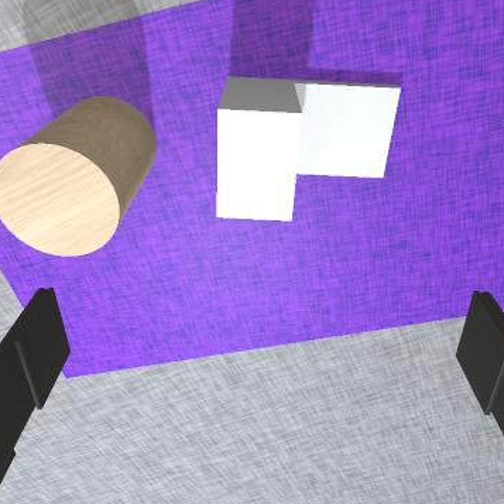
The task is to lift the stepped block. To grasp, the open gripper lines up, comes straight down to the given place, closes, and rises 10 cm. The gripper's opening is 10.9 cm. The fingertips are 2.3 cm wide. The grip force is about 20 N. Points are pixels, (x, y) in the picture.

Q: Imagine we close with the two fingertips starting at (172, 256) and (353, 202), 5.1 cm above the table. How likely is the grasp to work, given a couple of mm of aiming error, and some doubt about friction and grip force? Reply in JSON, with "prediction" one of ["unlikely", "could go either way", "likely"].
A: {"prediction": "unlikely"}
